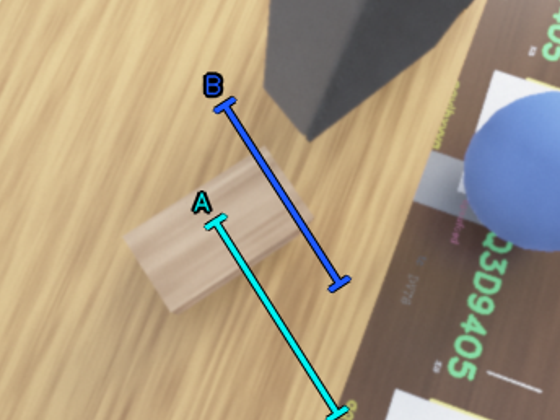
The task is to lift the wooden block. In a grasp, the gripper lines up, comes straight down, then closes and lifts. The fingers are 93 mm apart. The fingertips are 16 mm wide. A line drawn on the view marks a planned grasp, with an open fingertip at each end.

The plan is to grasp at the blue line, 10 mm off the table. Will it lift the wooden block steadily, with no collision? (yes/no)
yes
